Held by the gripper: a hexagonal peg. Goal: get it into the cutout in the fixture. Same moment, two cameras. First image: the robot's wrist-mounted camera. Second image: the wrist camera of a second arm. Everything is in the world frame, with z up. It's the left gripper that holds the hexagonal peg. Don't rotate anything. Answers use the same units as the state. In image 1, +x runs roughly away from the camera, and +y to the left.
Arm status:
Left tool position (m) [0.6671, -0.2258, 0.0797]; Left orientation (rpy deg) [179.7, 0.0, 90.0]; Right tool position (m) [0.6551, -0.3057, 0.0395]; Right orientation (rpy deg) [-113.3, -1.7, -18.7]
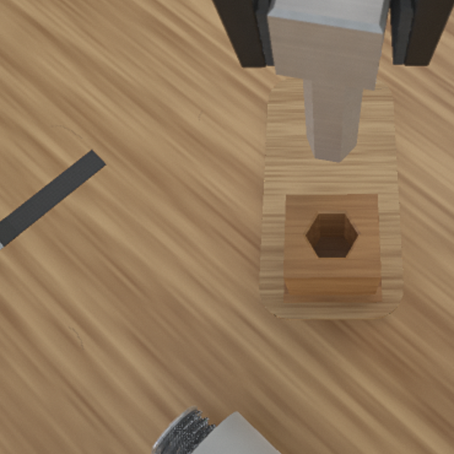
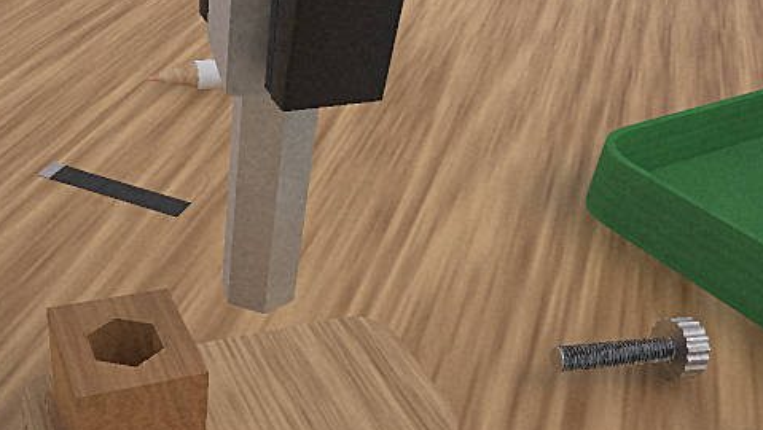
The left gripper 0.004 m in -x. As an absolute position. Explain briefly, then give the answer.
Now at [0.6671, -0.2258, 0.0797]
Move by [-0.0040, 0.0000, 0.0000]
x: 0.6671 - 0.0040 = 0.6631
y: -0.2258 + 0.0000 = -0.2258
z: 0.0797 + 0.0000 = 0.0797
Final answer: [0.6631, -0.2258, 0.0797]
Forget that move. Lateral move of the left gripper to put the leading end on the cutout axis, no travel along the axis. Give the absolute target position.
[0.6413, -0.2257, 0.0797]
